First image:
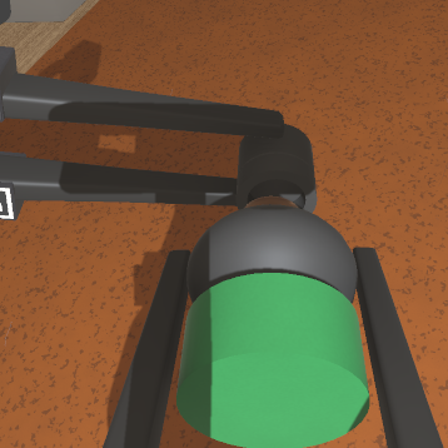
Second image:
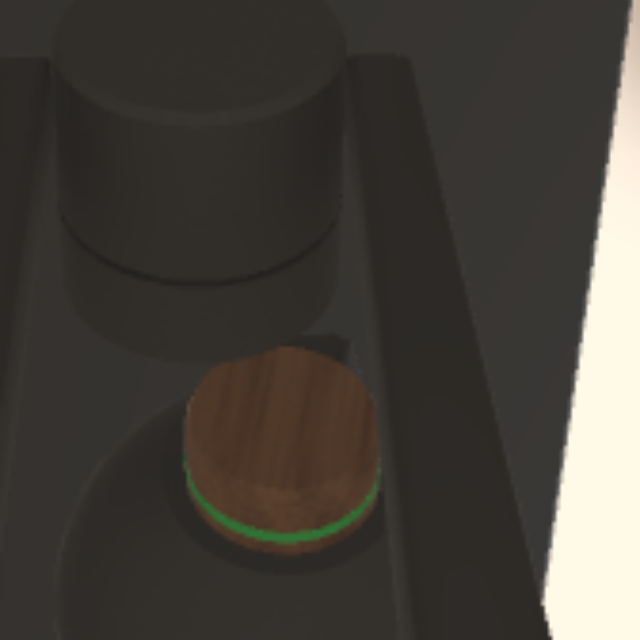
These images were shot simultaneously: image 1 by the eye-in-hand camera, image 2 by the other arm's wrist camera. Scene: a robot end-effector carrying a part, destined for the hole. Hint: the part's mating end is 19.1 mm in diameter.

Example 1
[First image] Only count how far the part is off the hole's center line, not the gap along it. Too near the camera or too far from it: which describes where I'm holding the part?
Too near the camera.
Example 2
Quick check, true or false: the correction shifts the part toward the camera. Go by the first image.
False
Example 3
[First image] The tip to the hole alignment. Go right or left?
Right
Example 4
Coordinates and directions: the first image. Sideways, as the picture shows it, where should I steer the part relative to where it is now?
Further right
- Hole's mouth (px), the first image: (276, 200)
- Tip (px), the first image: (271, 217)
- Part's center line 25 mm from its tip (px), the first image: (271, 287)
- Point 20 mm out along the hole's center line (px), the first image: (277, 248)
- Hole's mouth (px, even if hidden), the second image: (199, 260)
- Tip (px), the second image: (283, 414)
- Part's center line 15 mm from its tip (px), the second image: (281, 532)
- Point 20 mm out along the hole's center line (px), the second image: (200, 425)
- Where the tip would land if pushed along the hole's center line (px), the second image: (285, 283)
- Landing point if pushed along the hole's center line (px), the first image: (271, 182)
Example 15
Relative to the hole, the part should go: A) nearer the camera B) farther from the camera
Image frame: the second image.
B
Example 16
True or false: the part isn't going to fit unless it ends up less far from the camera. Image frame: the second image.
False
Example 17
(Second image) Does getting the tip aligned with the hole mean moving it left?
Yes
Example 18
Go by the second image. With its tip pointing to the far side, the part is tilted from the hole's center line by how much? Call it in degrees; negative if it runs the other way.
0
